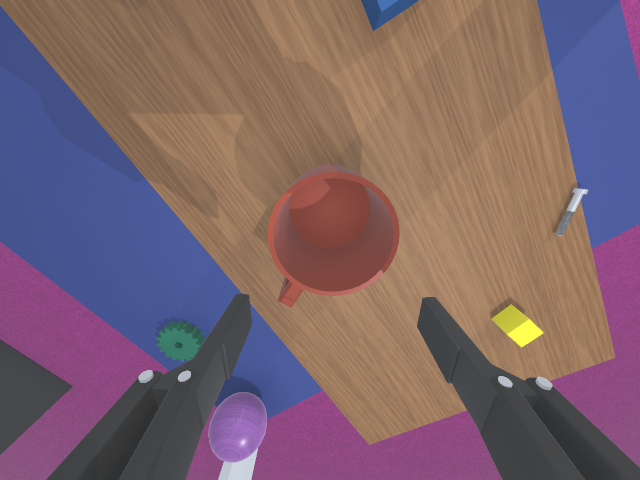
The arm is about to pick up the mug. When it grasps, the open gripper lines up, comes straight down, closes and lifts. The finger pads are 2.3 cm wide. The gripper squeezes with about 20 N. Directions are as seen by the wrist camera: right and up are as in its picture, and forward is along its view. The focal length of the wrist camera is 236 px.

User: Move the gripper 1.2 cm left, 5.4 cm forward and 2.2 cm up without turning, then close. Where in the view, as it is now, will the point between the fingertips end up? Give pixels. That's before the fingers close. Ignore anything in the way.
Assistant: (317, 266)

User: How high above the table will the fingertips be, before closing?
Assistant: 3.6 cm

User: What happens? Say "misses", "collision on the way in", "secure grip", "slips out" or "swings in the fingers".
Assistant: secure grip

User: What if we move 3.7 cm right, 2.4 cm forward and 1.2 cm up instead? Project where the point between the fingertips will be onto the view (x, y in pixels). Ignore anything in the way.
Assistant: (382, 284)

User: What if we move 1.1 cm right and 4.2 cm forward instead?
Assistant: (345, 295)
